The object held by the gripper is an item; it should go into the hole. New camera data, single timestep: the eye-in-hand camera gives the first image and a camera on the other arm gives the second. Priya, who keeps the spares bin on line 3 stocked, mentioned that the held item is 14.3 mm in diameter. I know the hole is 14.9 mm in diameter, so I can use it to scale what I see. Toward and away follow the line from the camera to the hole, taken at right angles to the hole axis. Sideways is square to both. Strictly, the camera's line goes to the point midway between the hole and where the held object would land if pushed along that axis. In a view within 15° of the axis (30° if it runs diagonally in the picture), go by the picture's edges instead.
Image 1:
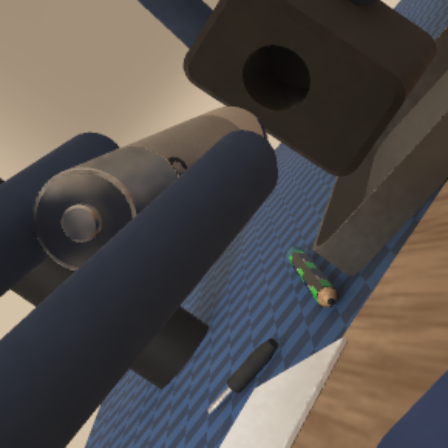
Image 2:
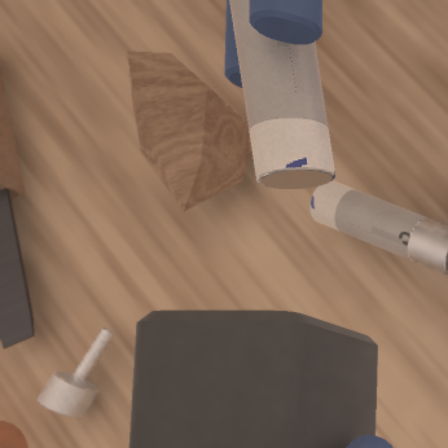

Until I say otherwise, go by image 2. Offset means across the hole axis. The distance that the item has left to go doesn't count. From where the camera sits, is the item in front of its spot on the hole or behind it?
behind

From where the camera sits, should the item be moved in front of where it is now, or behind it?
in front
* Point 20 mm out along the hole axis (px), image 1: (239, 108)
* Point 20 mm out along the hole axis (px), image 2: (275, 218)
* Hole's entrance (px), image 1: (276, 78)
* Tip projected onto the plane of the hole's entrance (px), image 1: (285, 95)

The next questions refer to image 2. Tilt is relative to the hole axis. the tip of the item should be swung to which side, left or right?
left

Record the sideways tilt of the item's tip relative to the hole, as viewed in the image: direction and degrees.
Right, 10°
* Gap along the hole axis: 28.6 mm
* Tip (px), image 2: (297, 180)
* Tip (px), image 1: (231, 143)
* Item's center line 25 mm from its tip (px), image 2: (277, 54)
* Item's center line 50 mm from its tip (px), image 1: (84, 221)
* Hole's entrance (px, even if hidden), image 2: (271, 323)
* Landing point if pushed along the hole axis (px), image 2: (291, 325)

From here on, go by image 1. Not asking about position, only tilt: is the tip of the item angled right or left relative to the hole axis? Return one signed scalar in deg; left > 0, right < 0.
2

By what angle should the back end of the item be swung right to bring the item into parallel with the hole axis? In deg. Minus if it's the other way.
-2
